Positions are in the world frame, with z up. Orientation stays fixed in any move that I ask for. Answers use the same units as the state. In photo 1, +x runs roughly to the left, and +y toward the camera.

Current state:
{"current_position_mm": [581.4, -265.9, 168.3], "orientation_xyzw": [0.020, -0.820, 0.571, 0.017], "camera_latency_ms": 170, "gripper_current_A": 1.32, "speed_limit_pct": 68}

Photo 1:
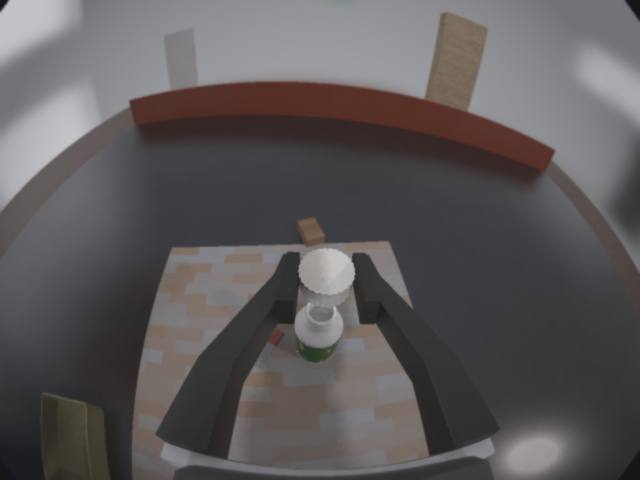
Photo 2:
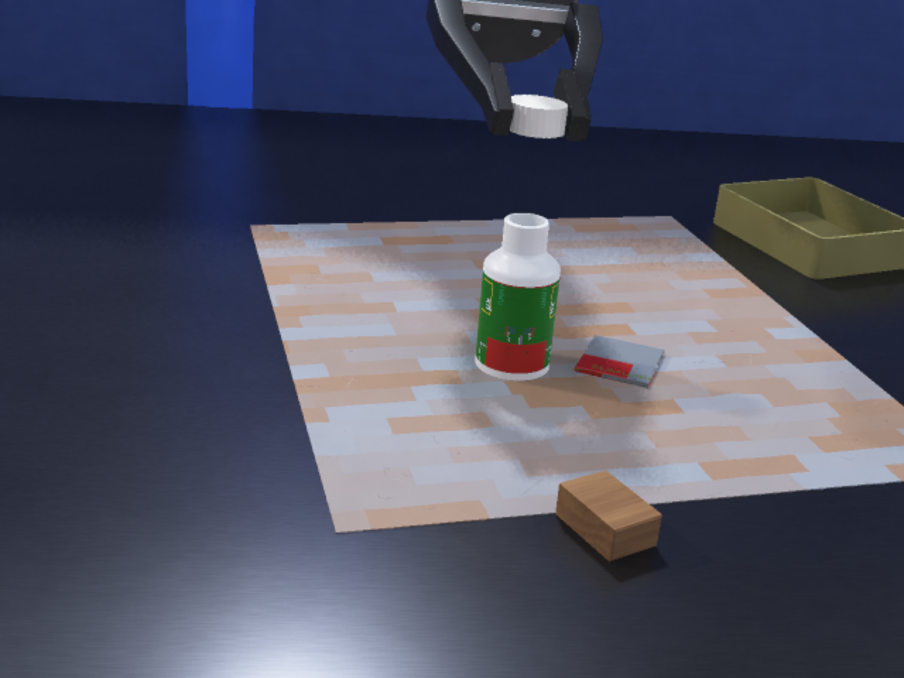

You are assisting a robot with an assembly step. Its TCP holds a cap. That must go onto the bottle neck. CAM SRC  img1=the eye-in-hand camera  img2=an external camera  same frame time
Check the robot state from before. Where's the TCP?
[581.4, -265.9, 168.3]
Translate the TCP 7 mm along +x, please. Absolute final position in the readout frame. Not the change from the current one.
[588.4, -265.9, 168.3]
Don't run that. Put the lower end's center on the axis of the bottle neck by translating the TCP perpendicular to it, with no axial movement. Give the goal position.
[580.7, -271.8, 168.3]
